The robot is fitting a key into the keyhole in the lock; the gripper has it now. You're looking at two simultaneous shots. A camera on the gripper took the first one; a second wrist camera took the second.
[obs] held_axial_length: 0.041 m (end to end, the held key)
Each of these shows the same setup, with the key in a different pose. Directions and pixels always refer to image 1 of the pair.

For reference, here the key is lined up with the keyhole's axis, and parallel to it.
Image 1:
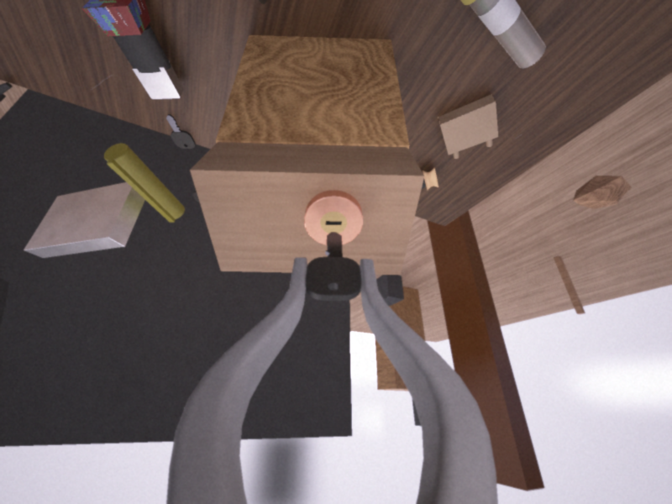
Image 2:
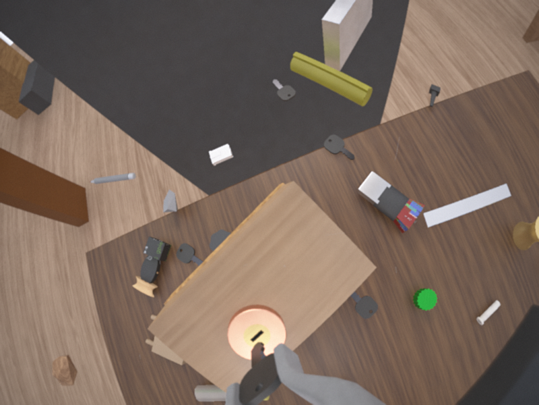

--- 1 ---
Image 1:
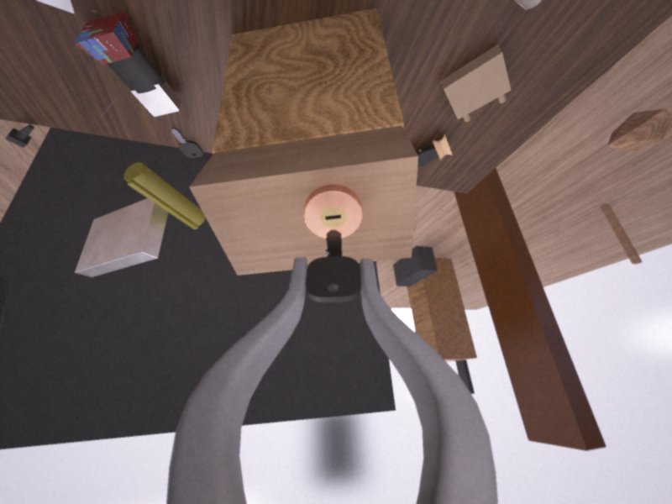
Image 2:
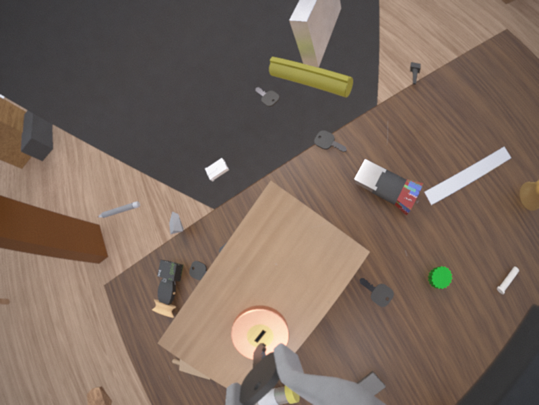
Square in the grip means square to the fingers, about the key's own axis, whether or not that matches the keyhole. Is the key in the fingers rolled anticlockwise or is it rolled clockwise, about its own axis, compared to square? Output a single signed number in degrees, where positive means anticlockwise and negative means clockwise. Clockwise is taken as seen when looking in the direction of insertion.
+4

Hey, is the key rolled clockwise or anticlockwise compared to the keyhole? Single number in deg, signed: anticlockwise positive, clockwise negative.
-5

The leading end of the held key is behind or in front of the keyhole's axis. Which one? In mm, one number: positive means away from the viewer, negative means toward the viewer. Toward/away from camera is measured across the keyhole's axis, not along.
0.0

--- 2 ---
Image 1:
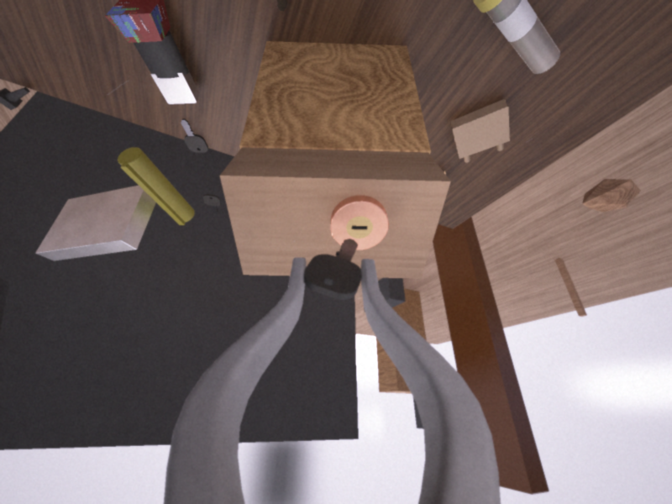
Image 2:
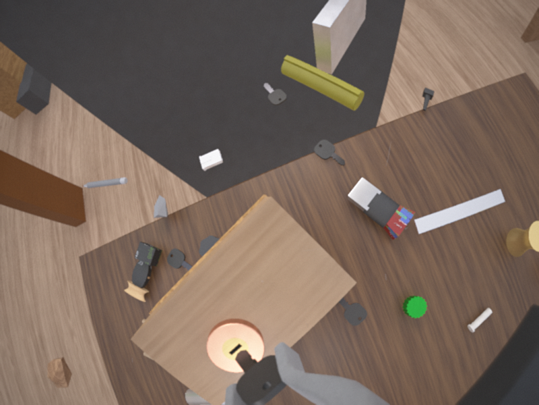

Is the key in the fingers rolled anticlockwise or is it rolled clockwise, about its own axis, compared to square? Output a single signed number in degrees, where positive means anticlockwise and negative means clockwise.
-10

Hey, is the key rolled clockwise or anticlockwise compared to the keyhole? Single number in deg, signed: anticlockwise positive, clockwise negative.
-9

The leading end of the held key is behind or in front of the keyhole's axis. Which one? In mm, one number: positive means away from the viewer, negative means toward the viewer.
0.0
